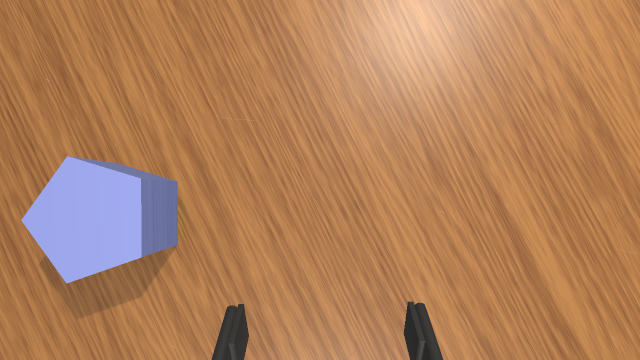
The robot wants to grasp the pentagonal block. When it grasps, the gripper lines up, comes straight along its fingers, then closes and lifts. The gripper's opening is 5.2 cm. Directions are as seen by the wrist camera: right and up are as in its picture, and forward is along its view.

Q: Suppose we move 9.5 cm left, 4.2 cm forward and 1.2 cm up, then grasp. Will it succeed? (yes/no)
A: yes

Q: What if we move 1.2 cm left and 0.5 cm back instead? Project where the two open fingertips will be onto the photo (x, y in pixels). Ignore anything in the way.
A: [205, 325] and [370, 323]

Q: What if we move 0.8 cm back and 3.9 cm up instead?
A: [241, 203] and [412, 201]

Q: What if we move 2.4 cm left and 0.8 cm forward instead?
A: [184, 310] and [332, 308]

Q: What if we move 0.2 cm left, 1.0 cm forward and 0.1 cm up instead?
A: [247, 306] and [393, 304]

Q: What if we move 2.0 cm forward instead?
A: [257, 299] and [393, 297]
